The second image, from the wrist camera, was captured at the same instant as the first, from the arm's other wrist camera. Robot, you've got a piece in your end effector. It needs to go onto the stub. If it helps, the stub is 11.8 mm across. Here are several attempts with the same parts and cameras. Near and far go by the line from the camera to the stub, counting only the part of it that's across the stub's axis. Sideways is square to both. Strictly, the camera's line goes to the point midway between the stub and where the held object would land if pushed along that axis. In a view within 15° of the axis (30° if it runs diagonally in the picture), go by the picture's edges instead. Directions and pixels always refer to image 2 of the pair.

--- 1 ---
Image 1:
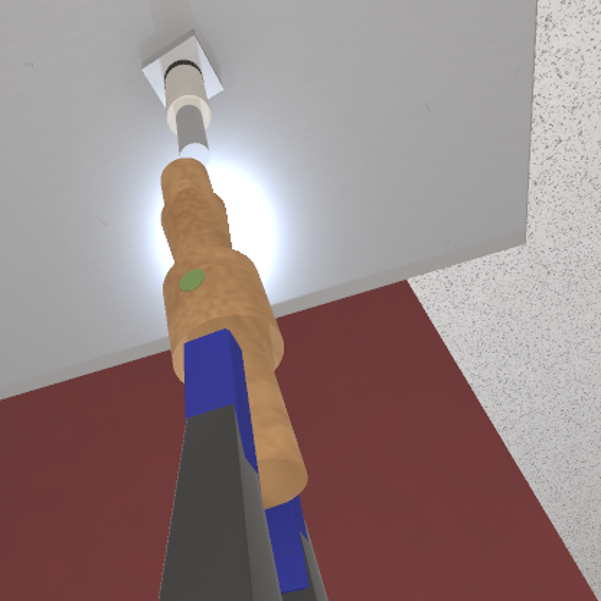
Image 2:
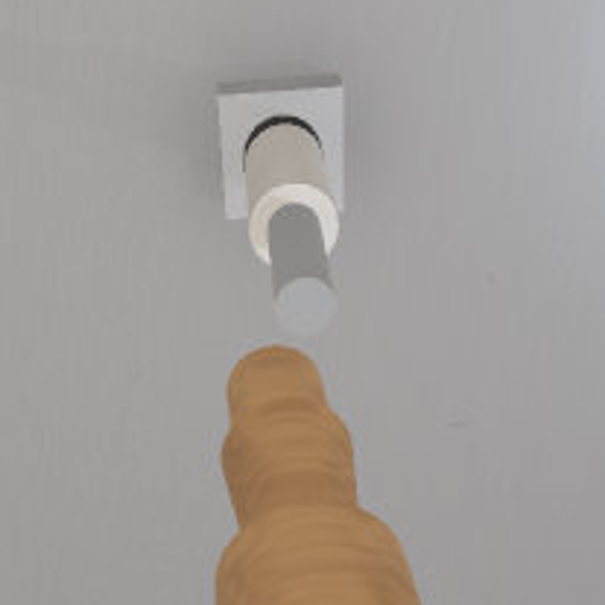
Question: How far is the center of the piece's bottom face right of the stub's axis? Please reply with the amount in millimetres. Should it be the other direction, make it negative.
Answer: -7.4

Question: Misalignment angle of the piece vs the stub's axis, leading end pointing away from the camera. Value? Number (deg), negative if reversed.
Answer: 3

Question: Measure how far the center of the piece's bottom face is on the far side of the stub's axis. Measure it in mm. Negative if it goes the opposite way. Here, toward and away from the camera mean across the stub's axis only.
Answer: 1.4

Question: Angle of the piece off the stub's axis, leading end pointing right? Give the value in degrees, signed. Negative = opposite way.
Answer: -3

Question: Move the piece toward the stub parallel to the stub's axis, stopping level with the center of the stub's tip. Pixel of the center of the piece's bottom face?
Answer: [268, 319]

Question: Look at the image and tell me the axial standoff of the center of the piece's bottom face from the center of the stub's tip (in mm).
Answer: 28.3 mm

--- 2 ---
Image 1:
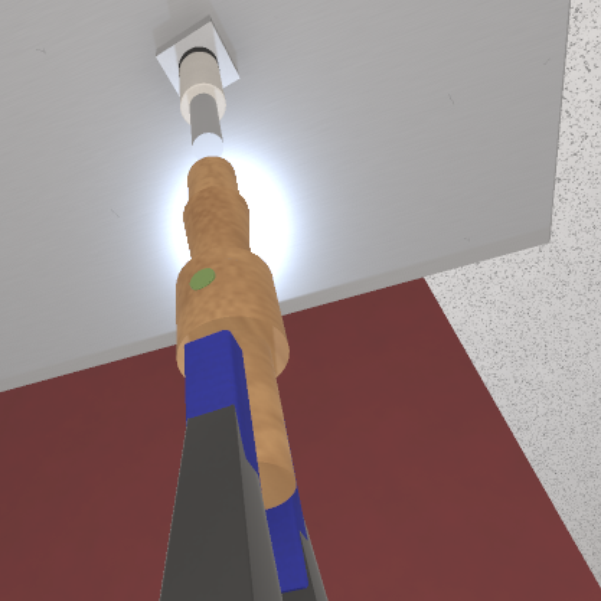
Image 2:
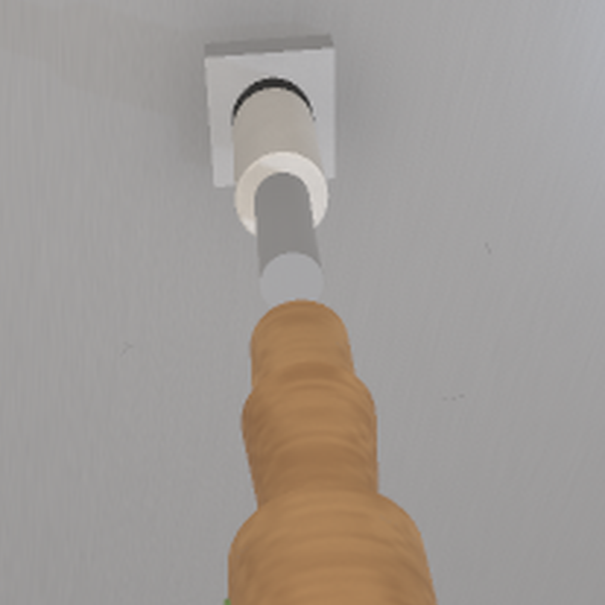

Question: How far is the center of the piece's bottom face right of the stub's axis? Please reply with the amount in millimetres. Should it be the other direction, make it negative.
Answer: 0.0

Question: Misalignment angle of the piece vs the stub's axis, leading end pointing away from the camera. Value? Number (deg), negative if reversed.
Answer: 0

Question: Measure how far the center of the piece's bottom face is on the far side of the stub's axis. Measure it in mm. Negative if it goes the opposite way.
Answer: 0.0

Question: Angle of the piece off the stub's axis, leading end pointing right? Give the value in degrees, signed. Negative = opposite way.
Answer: 0

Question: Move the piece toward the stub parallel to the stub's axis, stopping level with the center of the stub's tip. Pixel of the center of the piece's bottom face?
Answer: [291, 283]

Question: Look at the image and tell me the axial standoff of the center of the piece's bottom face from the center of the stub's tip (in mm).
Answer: 23.5 mm

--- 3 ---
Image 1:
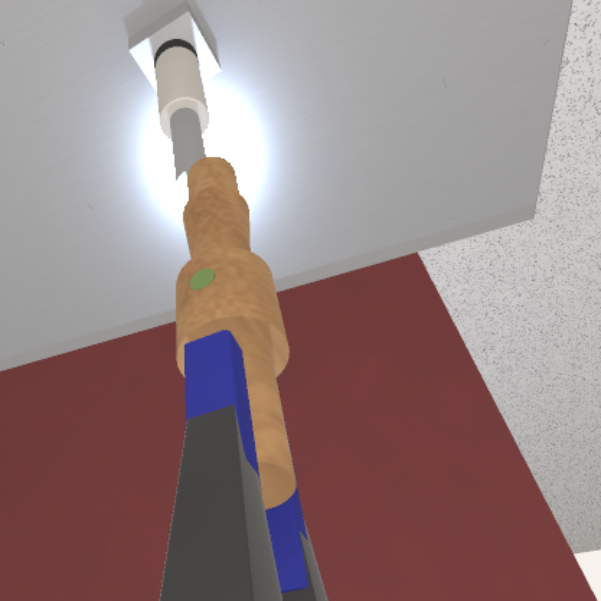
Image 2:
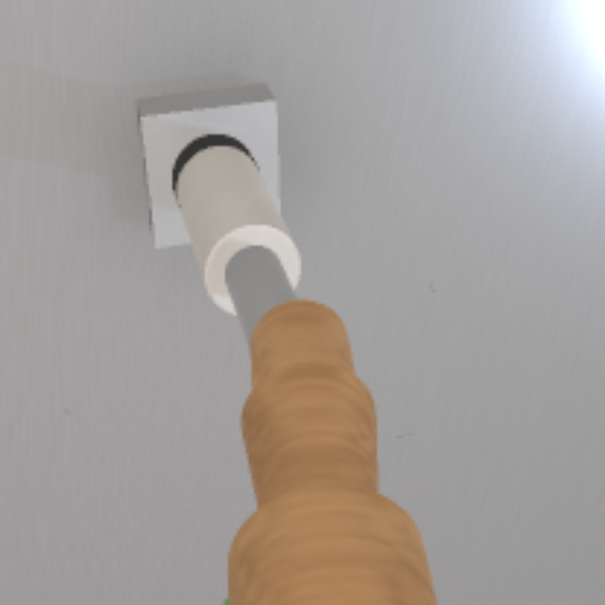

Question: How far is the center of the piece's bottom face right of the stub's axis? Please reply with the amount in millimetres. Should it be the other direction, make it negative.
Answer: 2.7

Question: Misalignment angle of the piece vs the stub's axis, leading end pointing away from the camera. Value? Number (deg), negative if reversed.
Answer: 4

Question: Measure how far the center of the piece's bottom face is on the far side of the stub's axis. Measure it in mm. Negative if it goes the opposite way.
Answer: -6.1

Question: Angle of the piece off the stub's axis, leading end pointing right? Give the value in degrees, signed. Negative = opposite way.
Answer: 8

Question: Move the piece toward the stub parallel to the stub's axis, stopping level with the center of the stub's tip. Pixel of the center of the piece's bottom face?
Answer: [297, 340]

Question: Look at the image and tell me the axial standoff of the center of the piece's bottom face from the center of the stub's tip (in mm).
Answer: 1.4 mm
